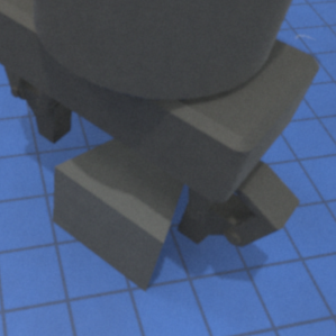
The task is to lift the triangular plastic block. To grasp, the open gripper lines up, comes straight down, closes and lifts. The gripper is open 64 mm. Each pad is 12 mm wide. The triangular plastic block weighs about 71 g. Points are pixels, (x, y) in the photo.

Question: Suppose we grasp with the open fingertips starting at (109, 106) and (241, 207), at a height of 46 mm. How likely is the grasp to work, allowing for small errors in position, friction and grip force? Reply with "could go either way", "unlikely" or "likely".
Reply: unlikely
